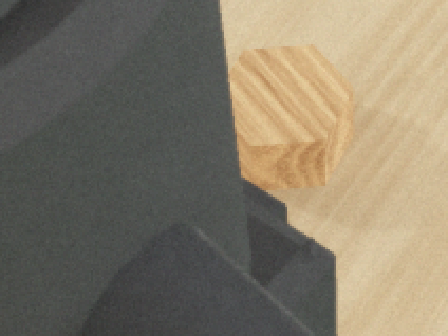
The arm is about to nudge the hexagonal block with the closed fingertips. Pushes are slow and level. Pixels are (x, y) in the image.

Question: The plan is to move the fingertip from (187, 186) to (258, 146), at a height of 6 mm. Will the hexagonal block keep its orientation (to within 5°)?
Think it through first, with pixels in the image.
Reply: In the image, it goes mostly right.
The center of mass is at (284, 117). Projected to the push's height, it's at (285, 131).
The push's line passes through the center of mass.
Pushing right, through the center of mass, slides it with almost no turn.
Answer: Yes.
